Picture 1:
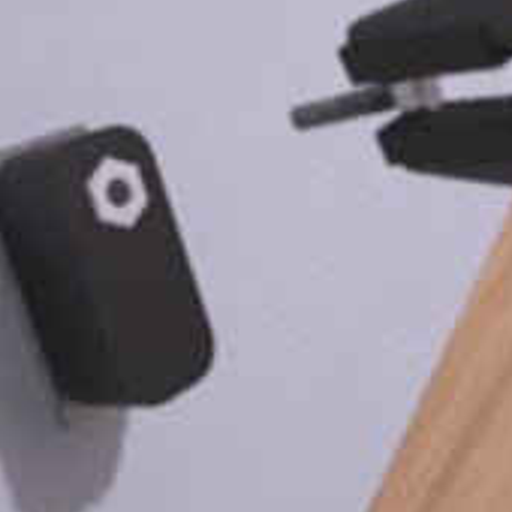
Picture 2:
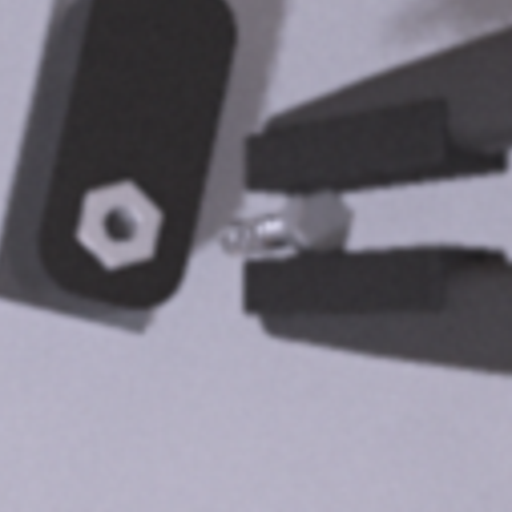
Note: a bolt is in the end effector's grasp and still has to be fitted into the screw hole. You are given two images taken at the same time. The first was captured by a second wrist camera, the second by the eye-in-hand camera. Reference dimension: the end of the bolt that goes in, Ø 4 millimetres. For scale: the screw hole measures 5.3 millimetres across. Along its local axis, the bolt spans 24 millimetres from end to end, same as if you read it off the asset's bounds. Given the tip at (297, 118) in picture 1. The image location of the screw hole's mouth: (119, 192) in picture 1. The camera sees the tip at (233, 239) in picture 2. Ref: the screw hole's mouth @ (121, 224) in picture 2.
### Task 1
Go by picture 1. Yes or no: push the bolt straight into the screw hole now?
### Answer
No. Move the bolt 5.6 mm down in the image and 1.0 mm farther from the camera. Then push it straight in.
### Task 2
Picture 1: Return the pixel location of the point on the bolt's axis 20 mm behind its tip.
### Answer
(406, 93)
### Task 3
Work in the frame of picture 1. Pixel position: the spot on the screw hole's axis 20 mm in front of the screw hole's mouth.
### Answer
(196, 177)
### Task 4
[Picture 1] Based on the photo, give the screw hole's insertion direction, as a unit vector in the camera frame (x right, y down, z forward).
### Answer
[-0.77, 0.12, 0.63]
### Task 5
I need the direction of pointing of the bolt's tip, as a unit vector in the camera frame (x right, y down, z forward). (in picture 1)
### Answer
[-0.77, 0.12, 0.63]
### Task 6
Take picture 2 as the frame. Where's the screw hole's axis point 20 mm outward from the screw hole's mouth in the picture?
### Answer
(167, 211)
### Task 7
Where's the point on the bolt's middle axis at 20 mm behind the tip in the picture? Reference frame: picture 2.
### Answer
(308, 225)
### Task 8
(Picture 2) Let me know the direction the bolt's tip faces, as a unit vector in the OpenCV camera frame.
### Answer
[-0.38, -0.01, 0.92]
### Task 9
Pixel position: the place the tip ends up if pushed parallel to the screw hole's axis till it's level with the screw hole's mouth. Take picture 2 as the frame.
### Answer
(115, 263)
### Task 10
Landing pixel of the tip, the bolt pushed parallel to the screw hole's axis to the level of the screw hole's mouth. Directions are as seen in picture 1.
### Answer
(107, 162)
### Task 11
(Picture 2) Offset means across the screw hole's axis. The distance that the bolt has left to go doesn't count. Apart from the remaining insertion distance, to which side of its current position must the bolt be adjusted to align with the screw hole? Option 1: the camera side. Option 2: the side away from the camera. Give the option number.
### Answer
2
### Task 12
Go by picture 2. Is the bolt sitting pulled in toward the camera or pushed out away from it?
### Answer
Pulled in toward the camera, 2.3 mm.
